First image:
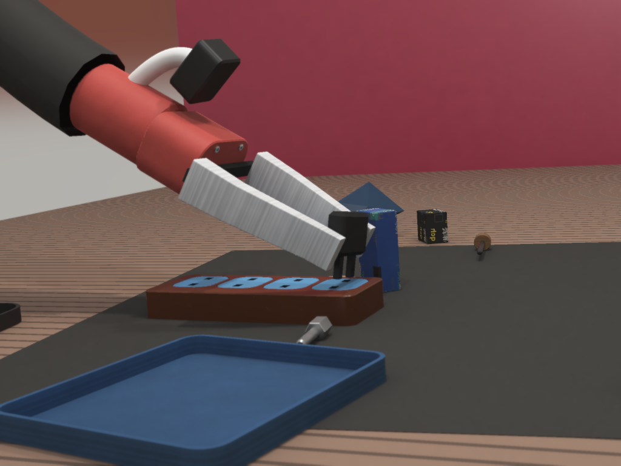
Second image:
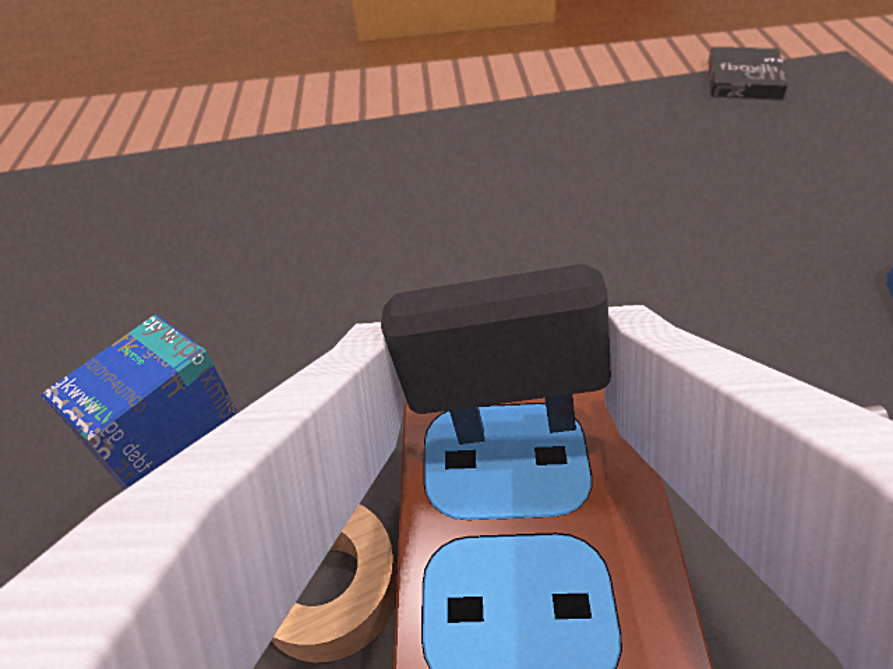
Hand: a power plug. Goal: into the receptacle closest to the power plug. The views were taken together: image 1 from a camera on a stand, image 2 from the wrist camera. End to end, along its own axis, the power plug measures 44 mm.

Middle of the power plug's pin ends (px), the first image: (343, 278)
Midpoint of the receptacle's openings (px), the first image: (340, 284)
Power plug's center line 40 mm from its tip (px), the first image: (348, 218)
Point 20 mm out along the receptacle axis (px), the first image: (338, 254)
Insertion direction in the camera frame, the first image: [0.06, 0.99, 0.13]
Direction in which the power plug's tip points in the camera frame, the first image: [-0.09, 0.99, 0.05]
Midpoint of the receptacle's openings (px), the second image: (505, 457)
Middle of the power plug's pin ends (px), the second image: (516, 432)
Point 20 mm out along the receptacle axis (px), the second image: (505, 409)
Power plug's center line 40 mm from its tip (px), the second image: (491, 306)
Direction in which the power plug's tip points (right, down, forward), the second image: [0.20, 0.73, 0.65]
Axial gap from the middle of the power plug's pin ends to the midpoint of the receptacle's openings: 4.7 mm
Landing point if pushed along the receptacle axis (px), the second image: (516, 443)
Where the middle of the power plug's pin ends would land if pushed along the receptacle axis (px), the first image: (344, 285)
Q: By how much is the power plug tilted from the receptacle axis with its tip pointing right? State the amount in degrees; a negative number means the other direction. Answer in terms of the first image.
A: -9
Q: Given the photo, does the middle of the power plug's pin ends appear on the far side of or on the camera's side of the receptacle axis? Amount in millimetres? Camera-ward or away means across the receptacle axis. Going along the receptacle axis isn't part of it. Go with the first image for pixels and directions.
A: Camera's side, 4.3 mm
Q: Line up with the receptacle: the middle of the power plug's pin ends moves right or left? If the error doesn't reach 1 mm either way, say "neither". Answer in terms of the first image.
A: Left
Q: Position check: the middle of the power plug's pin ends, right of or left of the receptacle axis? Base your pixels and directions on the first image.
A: Right
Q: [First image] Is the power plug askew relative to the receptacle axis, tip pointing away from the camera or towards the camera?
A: Towards
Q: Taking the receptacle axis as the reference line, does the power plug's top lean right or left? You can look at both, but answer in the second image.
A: Left
